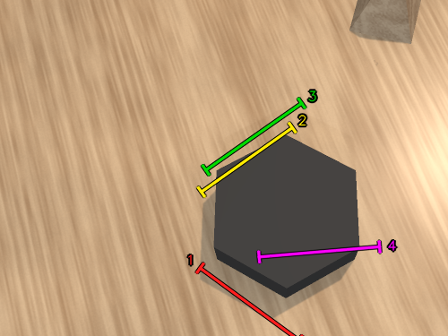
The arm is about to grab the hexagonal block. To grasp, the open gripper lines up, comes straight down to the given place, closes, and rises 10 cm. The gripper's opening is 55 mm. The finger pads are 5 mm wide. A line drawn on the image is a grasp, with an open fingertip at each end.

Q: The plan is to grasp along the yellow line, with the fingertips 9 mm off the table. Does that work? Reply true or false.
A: false
